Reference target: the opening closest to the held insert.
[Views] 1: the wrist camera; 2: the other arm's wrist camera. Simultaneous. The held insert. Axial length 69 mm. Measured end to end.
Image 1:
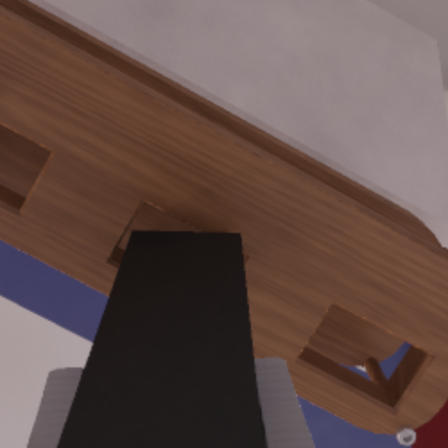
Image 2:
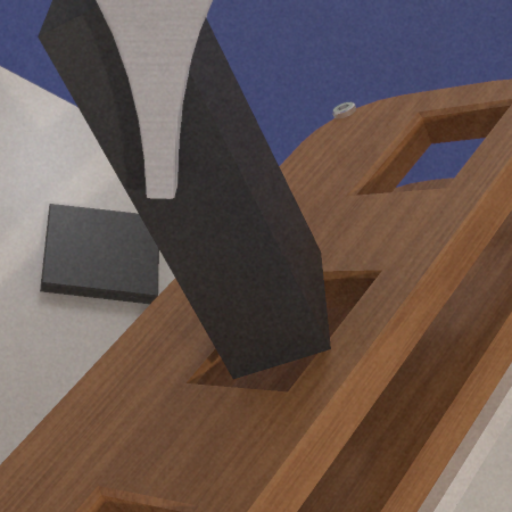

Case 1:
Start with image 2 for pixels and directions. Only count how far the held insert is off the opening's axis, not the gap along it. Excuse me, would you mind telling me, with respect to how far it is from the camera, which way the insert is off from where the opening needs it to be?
Too far from the camera
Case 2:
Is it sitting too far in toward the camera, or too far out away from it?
Too far out away from it
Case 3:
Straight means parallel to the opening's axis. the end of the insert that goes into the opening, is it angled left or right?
right
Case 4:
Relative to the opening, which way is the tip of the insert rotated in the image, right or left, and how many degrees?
Right, 3 degrees
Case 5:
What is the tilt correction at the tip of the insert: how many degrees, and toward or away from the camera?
4° toward the camera
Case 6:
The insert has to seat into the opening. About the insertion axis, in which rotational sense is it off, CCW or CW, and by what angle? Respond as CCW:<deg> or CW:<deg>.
CCW:30
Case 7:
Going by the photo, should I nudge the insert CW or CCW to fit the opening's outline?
Nudge it 30° CW.
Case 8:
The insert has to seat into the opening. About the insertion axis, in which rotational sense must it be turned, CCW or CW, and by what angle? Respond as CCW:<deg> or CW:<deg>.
CW:30
